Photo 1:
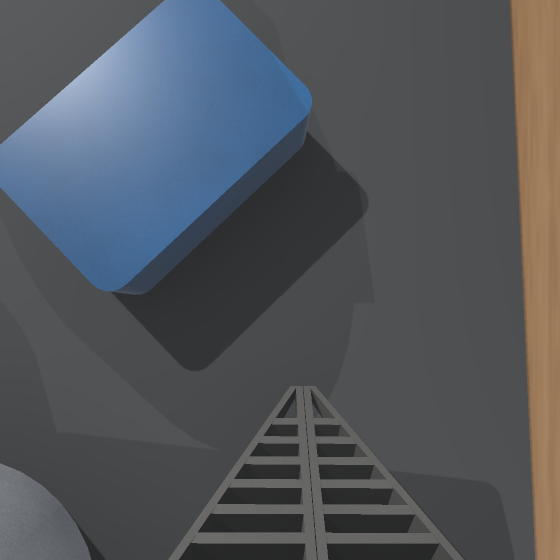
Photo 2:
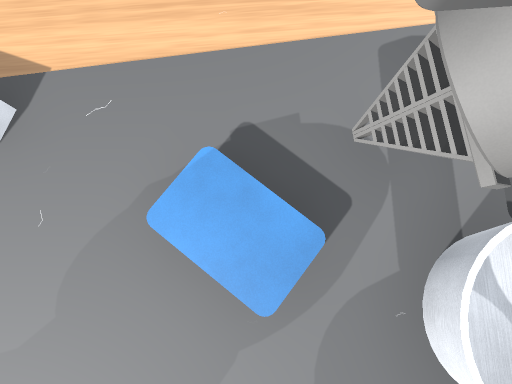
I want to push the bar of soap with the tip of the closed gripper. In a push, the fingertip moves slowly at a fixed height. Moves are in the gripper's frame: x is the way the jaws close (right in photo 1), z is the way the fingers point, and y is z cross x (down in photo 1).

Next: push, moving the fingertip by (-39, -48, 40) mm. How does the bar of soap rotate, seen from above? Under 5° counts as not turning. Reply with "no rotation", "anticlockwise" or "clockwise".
no rotation
